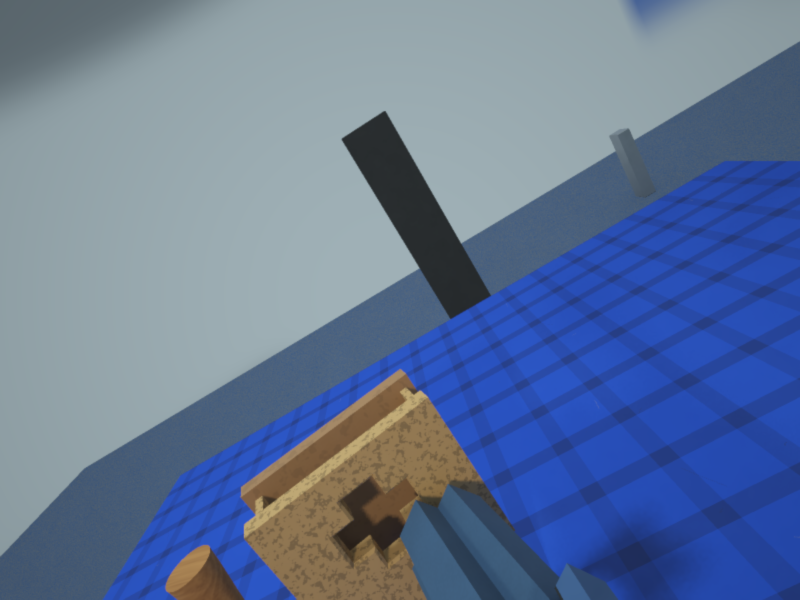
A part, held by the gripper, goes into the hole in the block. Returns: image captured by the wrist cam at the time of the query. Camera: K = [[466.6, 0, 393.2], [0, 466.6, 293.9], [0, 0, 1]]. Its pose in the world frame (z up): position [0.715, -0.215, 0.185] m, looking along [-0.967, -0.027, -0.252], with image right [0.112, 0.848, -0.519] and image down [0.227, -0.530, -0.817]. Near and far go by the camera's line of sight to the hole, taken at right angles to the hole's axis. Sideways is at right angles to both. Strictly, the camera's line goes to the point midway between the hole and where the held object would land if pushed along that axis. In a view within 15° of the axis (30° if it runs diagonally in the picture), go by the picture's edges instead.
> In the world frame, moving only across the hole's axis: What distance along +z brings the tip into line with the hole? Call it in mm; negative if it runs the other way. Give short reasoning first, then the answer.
Move right ≈ -17.2 mm, along [-0.21, 0.97, -0.10]
Move to the far side ≈ -13.8 mm, along [0.02, -0.09, -1.00]
z: -17.2 × -0.1 + -13.8 × -1.0 = 15.5 mm
=> +15.5
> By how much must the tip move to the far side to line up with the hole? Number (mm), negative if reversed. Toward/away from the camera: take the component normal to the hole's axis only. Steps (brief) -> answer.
Tip at (446, 531), hole at (381, 522)
Gap along the axis ≈ 5.2 mm
Pushed straight in, it lands at (440, 523)
Its miss has a component of 35.0 px to the far side
Scale that way ≈ 2.53 px/mm
Offset = 35.0 / 2.53 = 13.8 mm
=> -13.8
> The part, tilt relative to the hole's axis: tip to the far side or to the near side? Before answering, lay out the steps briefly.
If it were straight, the part would be seen about 40° from end-on
It's seen about 33° from end-on
Its rear end leans 40 - 33 = 7° to the near side, so its tip points to the far side
=> Far side
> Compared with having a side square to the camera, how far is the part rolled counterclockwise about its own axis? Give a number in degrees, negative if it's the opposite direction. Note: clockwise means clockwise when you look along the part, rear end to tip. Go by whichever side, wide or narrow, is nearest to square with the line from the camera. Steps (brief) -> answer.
Across its tip, its midline runs from (428, 574) to (463, 489)
Square to the camera, that would run from (411, 561) to (480, 503)
So it's rolled about 31° counterclockwise
=> +31
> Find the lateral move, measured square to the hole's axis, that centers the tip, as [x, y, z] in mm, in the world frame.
[3.4, -15.4, 15.4]
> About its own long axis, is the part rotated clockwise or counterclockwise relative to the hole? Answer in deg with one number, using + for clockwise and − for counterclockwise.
-31
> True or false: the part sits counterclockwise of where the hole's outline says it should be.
True.
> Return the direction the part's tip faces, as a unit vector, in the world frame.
[-0.97, -0.23, -0.12]
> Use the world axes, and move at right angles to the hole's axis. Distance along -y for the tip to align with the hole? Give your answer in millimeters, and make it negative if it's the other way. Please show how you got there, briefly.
Move right ≈ -17.2 mm, along [-0.21, 0.97, -0.10]
Move to the far side ≈ -13.8 mm, along [0.02, -0.09, -1.00]
y: -17.2 × 0.97 + -13.8 × -0.09 = -15.4 mm
=> +15.4
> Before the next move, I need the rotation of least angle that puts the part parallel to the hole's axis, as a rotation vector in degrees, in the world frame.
[-1, 7, -1]
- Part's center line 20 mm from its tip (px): (469, 565)
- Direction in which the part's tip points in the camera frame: [-0.24, 0.00, 0.97]
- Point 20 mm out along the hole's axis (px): (399, 560)
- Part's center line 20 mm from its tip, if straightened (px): (473, 571)
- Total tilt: 7°
